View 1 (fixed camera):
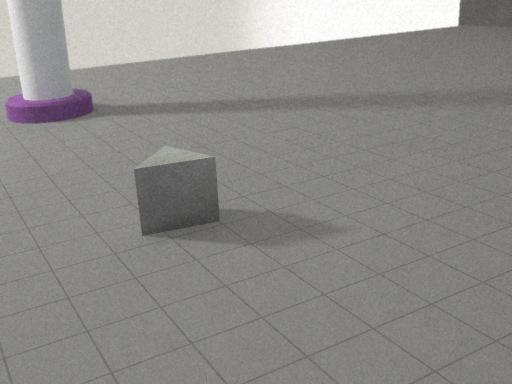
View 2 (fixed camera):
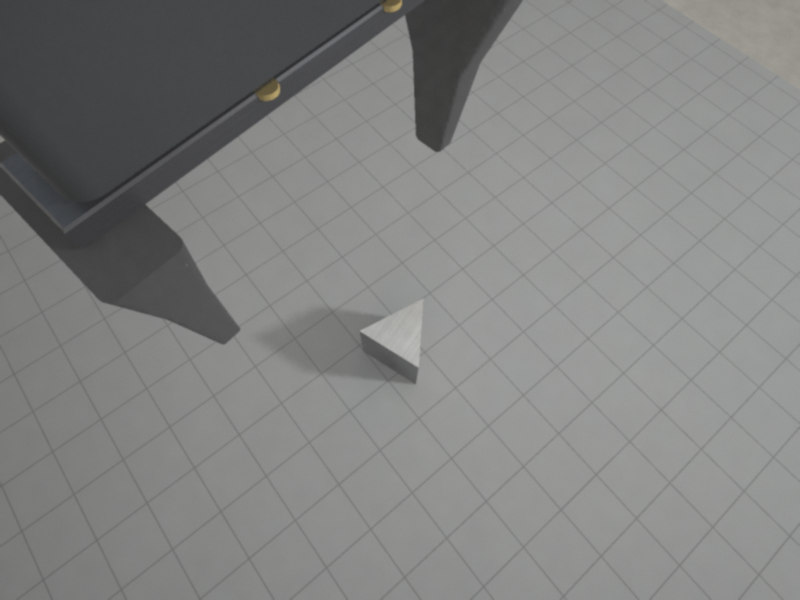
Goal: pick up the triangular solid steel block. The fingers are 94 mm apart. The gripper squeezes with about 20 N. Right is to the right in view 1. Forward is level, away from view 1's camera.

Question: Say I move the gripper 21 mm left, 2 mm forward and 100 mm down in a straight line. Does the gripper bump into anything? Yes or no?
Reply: No
